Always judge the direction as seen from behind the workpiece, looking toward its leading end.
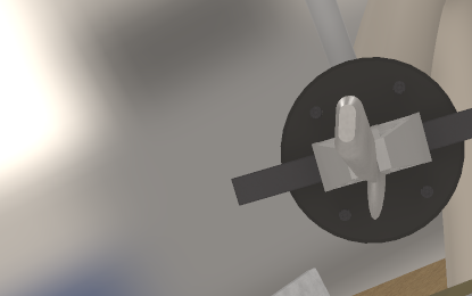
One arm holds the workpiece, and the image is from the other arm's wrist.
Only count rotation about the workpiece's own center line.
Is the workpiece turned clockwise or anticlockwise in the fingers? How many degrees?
anticlockwise, 18°
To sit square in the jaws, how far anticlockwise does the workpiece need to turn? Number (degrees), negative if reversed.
-18
